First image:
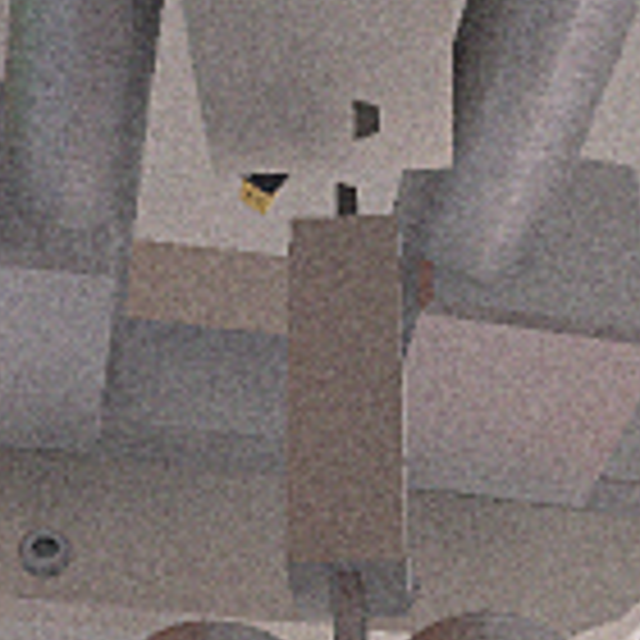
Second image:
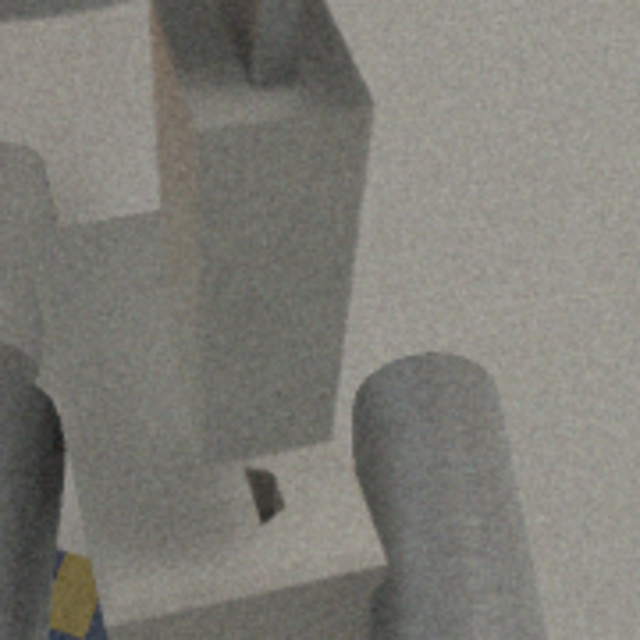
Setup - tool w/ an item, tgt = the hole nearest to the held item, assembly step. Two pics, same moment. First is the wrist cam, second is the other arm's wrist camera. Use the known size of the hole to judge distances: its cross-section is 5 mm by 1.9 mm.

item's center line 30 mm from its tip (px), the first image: x=349, y=569
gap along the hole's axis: 8 mm
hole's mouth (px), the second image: x=266, y=492
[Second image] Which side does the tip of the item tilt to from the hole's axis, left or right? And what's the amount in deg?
left, 0.8 degrees
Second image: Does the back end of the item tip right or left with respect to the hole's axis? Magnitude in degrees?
right, 0.8 degrees
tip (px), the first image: x=347, y=197
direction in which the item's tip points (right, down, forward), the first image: [-0.03, -0.95, 0.32]
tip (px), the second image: x=246, y=433
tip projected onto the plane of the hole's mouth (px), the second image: x=246, y=497
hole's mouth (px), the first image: x=366, y=120
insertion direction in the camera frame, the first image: [-0.03, -0.93, 0.36]
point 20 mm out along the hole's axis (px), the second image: x=270, y=300
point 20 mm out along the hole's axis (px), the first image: x=367, y=333
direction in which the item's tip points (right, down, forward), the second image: [-0.03, 0.53, 0.85]
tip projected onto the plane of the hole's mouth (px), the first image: x=347, y=121
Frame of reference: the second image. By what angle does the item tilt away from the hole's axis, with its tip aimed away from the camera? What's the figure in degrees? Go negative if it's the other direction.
2.4
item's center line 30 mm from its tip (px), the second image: x=255, y=68
